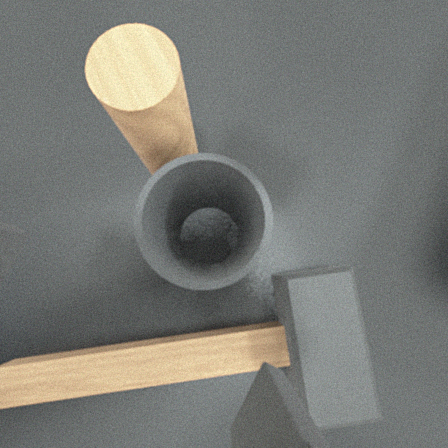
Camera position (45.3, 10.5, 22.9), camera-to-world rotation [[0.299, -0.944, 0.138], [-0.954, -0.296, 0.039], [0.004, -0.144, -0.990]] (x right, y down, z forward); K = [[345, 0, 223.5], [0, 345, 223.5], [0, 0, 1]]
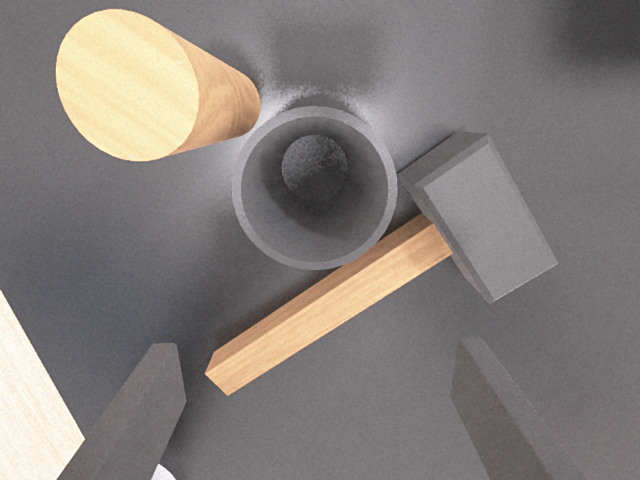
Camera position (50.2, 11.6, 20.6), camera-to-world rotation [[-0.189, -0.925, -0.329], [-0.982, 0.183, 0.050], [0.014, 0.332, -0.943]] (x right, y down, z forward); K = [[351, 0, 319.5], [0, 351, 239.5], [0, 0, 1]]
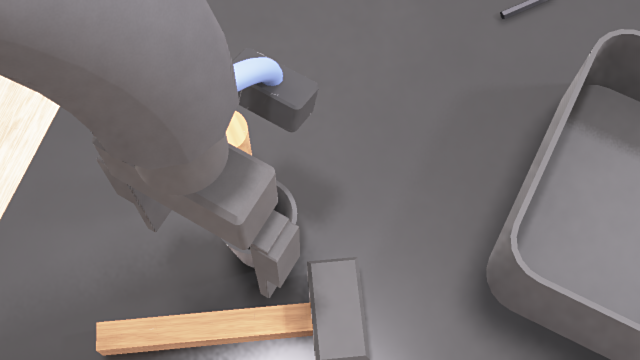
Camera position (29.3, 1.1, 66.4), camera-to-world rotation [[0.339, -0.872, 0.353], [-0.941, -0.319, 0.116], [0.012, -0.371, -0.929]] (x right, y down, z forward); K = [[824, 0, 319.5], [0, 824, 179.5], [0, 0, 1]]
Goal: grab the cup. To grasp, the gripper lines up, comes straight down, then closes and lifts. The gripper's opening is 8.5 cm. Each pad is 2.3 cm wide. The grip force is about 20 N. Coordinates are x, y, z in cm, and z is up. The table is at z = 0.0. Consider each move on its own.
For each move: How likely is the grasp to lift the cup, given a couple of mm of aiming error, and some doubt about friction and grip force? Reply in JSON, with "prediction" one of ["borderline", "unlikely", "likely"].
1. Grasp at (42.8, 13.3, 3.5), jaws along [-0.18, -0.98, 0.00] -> {"prediction": "unlikely"}
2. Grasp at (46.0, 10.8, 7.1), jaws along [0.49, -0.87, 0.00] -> {"prediction": "borderline"}
